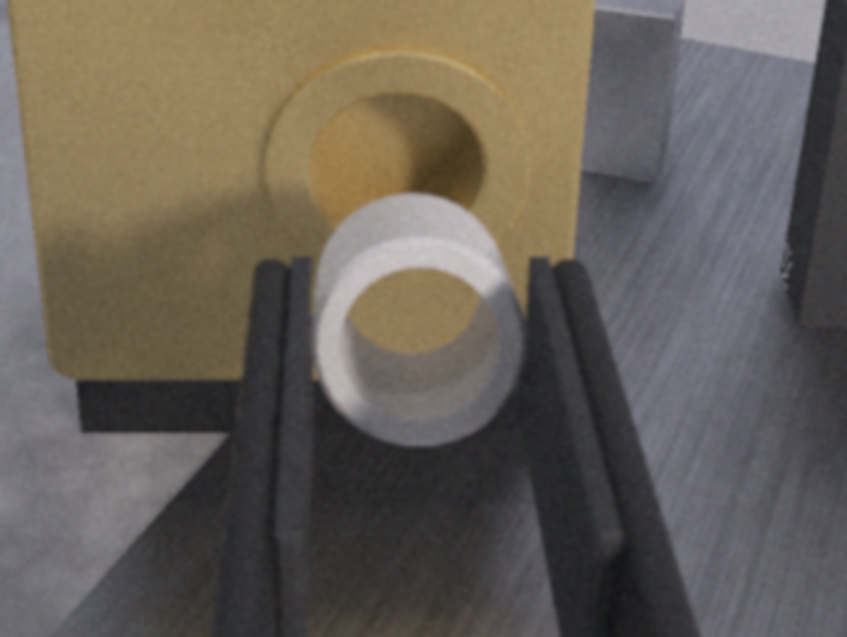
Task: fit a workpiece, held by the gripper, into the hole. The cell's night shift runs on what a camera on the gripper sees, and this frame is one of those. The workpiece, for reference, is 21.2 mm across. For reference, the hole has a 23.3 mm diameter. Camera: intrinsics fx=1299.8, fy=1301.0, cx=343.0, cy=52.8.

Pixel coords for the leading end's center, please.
(410, 286)
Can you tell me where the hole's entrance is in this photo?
(397, 173)
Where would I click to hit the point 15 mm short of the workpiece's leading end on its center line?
(417, 329)
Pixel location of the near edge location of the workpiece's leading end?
(402, 194)
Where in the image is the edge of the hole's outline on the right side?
(484, 167)
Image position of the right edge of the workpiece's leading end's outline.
(504, 278)
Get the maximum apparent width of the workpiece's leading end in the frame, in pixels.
188 px
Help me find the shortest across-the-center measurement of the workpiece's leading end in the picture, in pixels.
182 px
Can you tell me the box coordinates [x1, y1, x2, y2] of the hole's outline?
[311, 96, 484, 246]
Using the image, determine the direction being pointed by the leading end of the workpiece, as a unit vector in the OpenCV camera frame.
[0.01, -0.11, 0.99]
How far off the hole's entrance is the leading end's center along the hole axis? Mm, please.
29 mm
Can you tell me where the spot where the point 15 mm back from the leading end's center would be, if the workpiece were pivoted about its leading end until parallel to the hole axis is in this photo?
(417, 371)
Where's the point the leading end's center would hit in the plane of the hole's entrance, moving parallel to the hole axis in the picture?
(400, 160)
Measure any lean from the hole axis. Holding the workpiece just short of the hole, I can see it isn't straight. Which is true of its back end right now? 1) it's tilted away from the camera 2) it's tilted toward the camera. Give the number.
2
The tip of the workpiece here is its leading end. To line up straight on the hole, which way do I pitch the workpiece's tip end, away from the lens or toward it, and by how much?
Toward the lens, 18.0°
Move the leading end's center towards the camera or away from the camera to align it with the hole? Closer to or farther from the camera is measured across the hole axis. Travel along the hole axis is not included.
away
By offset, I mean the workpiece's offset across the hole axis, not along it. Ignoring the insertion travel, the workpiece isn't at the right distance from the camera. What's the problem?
It's too close to the camera.
